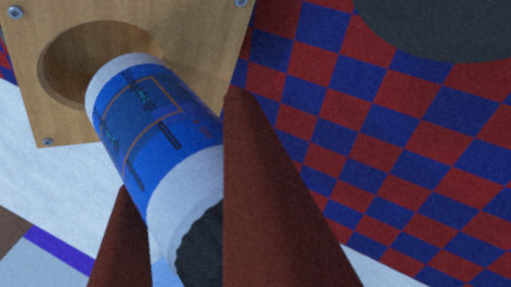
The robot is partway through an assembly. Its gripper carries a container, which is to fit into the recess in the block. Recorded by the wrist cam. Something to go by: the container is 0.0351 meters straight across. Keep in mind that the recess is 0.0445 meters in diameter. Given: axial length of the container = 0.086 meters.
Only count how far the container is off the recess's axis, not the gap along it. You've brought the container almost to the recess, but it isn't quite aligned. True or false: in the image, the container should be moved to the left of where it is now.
True
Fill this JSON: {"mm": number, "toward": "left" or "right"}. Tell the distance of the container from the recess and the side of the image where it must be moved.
{"mm": 7.7, "toward": "left"}
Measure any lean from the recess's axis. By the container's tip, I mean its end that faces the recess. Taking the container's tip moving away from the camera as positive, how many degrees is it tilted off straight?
17°
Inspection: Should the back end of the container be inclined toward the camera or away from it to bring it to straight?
The back end should be inclined 17° away from the camera.
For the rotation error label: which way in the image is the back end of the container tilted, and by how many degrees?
Right, 15°
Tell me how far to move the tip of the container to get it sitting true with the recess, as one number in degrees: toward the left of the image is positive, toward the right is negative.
-15°
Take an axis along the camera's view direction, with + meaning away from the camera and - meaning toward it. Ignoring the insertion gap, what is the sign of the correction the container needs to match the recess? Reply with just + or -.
-
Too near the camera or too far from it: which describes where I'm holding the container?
Too far from it.
